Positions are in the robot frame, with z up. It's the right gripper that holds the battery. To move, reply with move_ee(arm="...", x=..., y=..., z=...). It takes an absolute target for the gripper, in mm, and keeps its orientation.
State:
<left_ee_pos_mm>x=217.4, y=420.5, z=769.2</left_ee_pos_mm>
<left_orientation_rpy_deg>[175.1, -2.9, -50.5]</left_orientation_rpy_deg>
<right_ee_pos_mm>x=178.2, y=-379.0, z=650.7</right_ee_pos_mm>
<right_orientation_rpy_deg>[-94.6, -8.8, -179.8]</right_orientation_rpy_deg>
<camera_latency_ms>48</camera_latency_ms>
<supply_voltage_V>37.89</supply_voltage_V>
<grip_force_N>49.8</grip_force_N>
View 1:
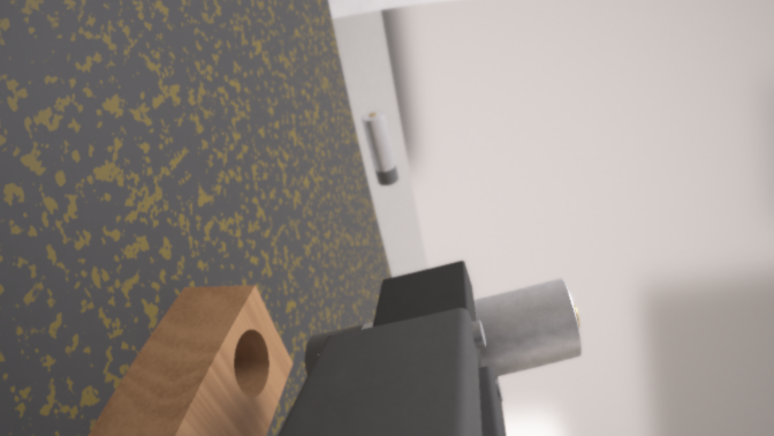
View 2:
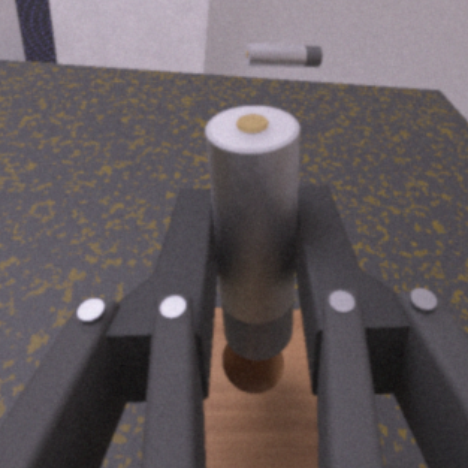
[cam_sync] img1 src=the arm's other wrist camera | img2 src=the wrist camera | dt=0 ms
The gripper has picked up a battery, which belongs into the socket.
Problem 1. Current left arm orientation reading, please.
[175.1, -2.9, -50.5]

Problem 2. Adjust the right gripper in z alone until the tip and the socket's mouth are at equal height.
move_ee(arm="right", x=178.2, y=-379.0, z=625.1)

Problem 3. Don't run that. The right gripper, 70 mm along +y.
move_ee(arm="right", x=178.2, y=-309.0, z=650.7)
